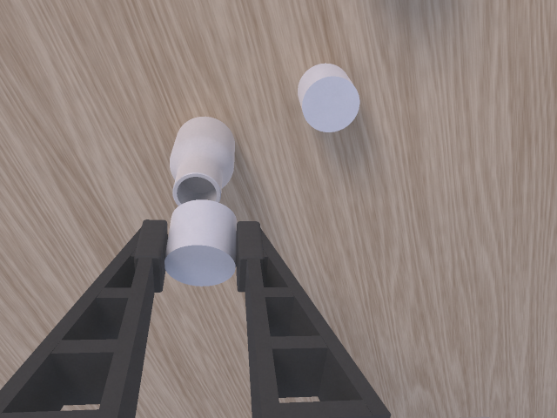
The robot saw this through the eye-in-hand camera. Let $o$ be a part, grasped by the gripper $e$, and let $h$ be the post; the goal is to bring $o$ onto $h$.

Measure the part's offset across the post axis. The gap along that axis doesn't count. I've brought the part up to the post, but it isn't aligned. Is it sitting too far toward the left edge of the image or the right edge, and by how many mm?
The right edge, 3.6 mm
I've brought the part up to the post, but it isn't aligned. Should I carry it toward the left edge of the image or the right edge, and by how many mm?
The left edge, 3.6 mm
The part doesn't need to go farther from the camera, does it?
No, it doesn't.
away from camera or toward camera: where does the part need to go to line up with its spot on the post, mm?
toward camera, 2.7 mm
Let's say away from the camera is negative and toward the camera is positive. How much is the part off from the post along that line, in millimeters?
-2.7 mm
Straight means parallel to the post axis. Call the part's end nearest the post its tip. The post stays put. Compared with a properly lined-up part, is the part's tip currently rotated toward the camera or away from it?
The tip is rotated 16.4° toward the camera.
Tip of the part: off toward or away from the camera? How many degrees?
Toward, 16.4°
